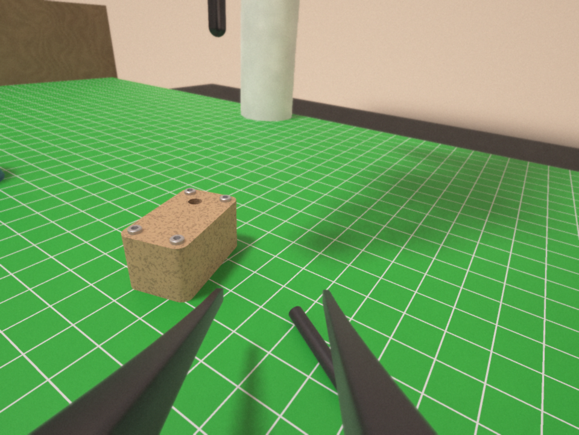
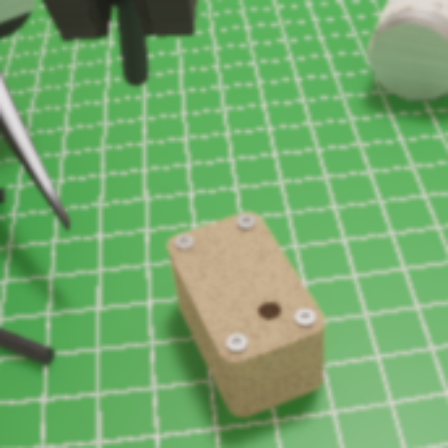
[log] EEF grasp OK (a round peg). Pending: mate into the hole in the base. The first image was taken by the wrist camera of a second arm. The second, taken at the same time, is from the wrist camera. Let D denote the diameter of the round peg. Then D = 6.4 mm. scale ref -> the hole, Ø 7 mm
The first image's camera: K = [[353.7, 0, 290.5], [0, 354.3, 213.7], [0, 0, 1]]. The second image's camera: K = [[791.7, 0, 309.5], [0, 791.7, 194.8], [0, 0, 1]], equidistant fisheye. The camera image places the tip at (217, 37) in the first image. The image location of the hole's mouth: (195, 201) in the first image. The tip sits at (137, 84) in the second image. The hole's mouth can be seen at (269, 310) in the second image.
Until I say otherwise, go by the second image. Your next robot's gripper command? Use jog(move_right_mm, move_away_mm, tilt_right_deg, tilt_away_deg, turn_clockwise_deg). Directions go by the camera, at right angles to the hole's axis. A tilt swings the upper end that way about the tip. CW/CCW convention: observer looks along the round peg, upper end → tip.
jog(26.8, -6.8, -3, 4, 0)
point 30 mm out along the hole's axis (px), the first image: (190, 145)
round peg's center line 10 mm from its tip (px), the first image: (216, 6)
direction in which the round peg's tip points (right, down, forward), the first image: [-0.05, 0.92, 0.39]
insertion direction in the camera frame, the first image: [-0.06, 0.88, 0.47]
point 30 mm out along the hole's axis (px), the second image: (264, 238)
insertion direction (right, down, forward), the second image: [0.01, 0.74, 0.67]
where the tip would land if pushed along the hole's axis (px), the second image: (177, 305)
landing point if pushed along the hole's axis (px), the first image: (224, 222)
